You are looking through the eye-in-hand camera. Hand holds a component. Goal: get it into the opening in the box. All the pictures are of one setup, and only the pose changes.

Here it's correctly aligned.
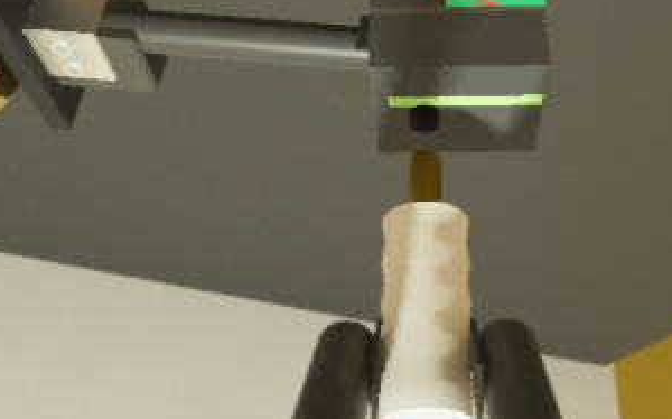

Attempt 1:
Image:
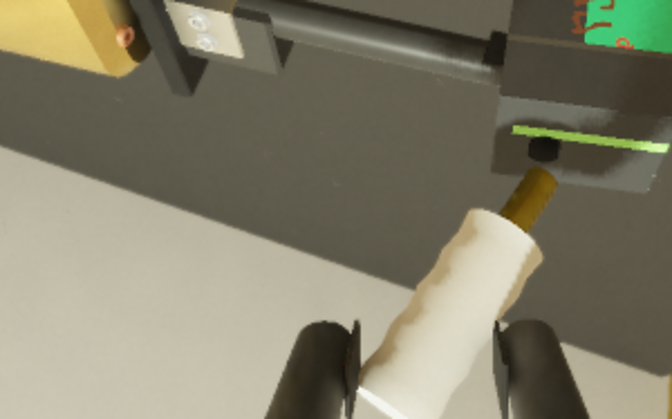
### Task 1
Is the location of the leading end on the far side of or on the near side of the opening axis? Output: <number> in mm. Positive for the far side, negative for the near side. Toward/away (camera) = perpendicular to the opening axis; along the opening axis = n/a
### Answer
-7.7
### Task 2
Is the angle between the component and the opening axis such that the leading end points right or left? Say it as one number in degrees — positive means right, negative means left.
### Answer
24.9
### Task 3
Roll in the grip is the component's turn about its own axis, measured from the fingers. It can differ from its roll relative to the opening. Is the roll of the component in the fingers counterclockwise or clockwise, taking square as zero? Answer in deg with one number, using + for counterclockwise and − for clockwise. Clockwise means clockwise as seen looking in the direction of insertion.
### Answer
-0.1
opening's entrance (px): (544, 149)
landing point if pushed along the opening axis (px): (548, 128)
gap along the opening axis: 11.1 mm

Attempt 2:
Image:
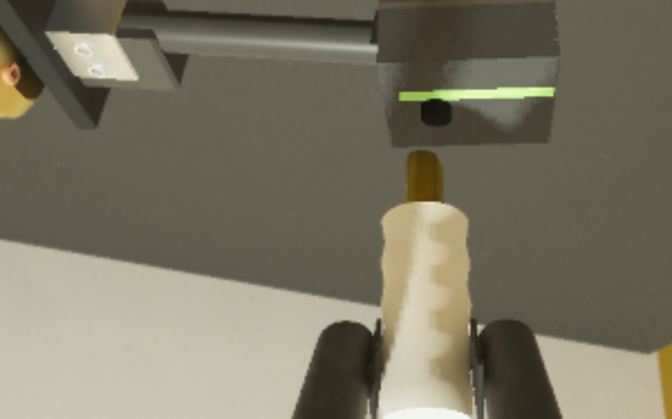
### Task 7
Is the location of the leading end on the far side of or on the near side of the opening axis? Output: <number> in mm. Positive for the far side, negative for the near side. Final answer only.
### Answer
0.7
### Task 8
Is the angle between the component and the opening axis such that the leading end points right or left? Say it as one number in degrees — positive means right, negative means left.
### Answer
-0.6
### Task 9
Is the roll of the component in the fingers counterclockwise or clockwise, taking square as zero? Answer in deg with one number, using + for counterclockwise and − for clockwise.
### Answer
15.3
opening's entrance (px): (436, 113)
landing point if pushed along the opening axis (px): (424, 115)
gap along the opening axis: 10.6 mm

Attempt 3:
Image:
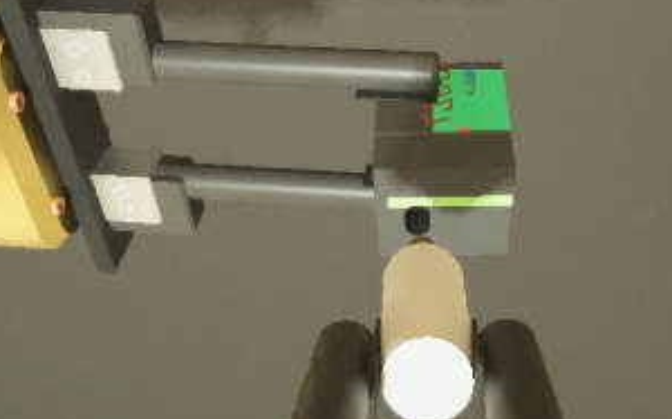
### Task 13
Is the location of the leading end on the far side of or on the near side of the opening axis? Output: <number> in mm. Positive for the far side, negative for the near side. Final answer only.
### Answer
-13.1
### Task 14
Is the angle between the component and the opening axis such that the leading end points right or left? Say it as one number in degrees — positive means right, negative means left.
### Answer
-0.4
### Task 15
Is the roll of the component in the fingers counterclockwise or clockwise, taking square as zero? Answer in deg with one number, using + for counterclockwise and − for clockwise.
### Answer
6.0
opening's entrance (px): (417, 220)
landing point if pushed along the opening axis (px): (421, 177)
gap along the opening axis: 25.1 mm

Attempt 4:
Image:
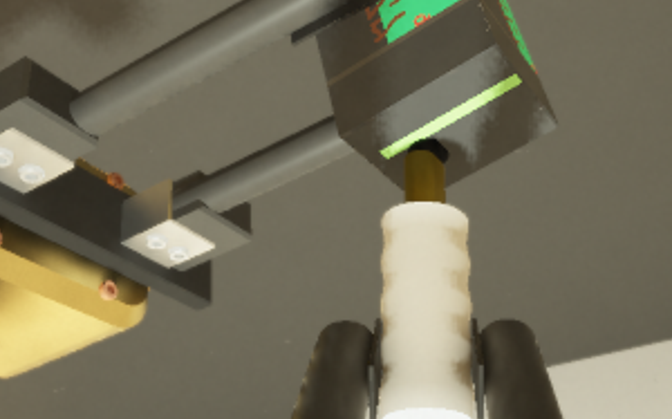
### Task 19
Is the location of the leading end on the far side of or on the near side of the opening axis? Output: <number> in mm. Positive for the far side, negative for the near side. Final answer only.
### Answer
0.6
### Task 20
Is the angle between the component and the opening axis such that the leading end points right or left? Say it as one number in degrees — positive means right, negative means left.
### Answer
13.7
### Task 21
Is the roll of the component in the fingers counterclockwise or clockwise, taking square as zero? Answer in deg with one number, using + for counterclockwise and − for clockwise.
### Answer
26.1
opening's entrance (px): (428, 153)
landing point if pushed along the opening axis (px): (423, 156)
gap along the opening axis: 1.4 mm

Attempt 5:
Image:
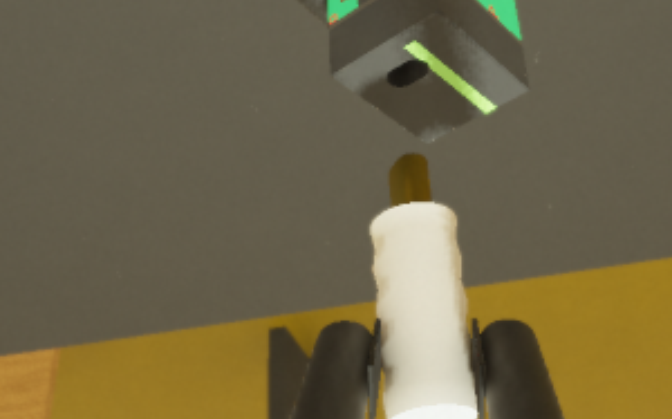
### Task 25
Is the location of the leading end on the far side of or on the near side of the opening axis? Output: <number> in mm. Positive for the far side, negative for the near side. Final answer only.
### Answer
-2.3
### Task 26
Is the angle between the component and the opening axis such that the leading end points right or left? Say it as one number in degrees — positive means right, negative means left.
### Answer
-1.0
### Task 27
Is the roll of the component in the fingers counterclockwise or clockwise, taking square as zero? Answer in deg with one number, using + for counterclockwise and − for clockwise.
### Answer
-26.3
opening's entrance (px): (407, 73)
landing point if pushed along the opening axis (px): (399, 66)
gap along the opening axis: 24.5 mm
